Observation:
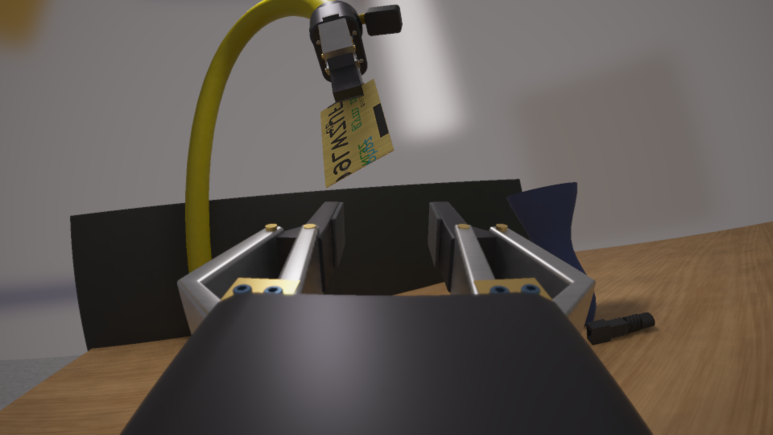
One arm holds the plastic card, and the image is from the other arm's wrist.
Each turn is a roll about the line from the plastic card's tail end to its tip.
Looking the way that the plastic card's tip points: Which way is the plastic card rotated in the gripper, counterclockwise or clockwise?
clockwise

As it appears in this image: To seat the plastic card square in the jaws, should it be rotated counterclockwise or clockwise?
clockwise

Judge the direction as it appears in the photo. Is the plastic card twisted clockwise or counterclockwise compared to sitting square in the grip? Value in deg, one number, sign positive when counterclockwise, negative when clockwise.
22

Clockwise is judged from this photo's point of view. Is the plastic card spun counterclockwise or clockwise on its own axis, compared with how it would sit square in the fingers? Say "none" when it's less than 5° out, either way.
counterclockwise
